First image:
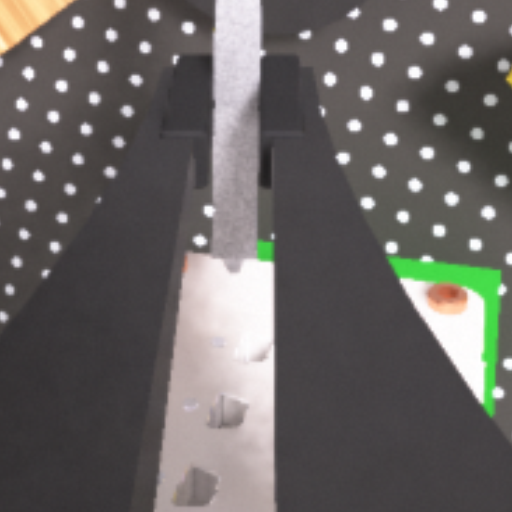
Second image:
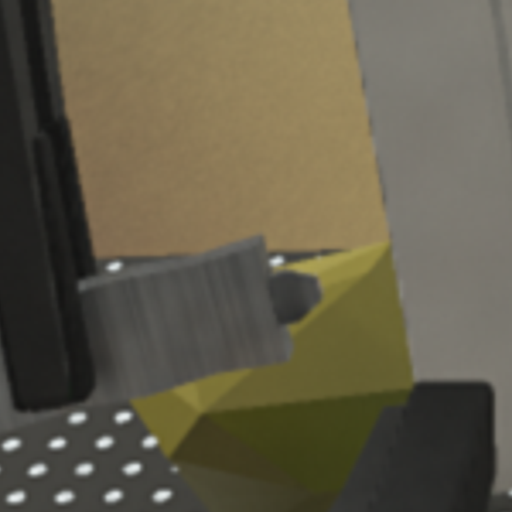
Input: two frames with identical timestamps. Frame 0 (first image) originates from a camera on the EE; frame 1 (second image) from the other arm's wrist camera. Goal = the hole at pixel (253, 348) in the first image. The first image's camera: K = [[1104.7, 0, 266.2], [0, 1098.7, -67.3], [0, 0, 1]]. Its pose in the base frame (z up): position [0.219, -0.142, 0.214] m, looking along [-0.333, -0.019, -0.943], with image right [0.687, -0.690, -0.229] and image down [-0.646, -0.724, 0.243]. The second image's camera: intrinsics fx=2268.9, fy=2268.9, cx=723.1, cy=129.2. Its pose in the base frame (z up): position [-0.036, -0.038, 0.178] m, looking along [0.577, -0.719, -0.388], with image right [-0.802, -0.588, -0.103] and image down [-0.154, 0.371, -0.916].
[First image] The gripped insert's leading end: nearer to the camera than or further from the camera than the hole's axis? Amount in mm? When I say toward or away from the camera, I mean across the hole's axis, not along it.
Further, 5.8 mm
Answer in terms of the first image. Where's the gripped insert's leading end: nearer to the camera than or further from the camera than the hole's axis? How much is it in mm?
Further, 5.8 mm
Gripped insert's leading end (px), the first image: [234, 270]
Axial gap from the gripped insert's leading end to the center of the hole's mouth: 9.0 mm
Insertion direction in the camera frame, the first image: [0.00, 0.97, 0.25]
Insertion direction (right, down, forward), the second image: [0.98, -0.15, 0.10]
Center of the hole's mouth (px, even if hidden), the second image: [398, 214]
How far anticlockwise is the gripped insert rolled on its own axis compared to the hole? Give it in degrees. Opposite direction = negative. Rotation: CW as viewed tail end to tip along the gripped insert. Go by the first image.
+13
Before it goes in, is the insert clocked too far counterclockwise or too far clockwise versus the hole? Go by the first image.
counterclockwise
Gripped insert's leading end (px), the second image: [320, 285]
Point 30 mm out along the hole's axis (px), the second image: [110, 259]
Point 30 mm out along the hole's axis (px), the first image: [253, 155]
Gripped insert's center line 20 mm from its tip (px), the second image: [130, 332]
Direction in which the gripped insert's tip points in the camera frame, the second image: [0.97, -0.24, 0.06]
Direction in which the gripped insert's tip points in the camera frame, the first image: [-0.02, 0.99, 0.16]
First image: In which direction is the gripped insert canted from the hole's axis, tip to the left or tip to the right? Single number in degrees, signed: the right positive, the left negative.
-1
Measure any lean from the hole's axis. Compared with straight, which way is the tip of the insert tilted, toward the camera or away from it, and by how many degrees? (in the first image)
Toward the camera, 5°
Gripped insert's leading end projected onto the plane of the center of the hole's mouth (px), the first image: [235, 324]
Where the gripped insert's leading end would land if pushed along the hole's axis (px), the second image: [406, 272]
